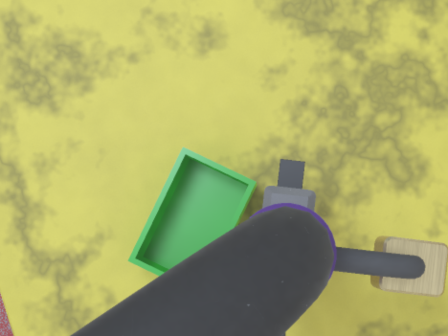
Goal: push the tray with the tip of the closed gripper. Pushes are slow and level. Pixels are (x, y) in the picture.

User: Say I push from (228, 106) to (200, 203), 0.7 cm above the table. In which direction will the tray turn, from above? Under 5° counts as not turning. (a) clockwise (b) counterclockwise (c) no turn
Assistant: c
